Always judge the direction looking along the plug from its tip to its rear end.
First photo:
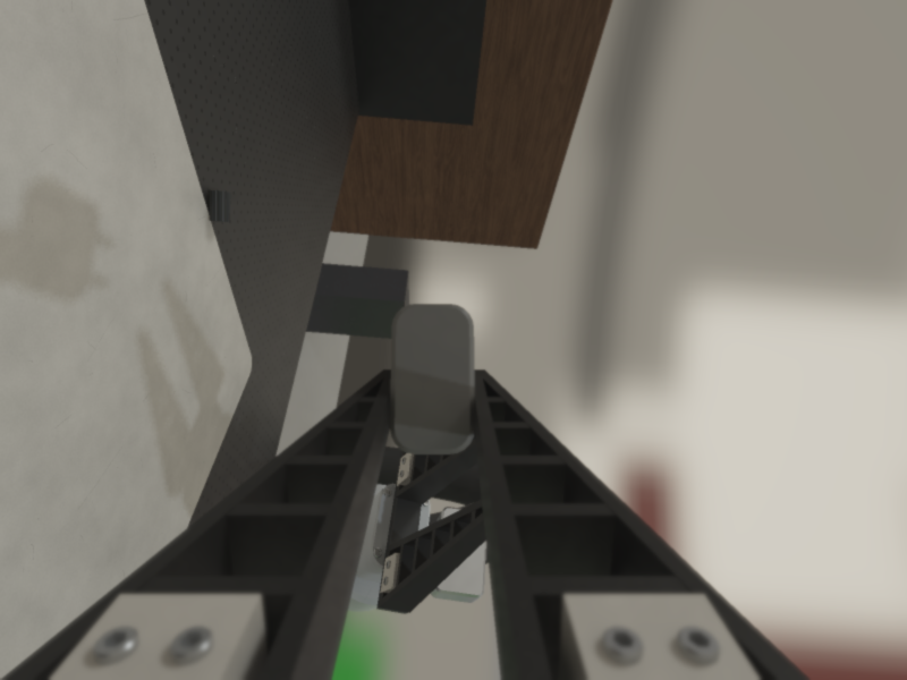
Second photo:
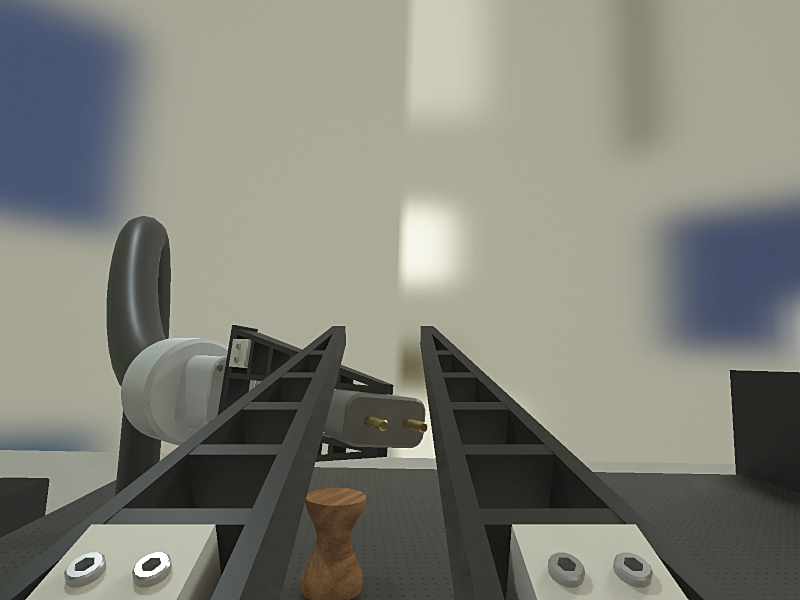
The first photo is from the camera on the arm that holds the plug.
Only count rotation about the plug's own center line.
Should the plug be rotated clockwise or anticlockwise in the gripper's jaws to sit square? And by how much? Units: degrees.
0°
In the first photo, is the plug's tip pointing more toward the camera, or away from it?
Away
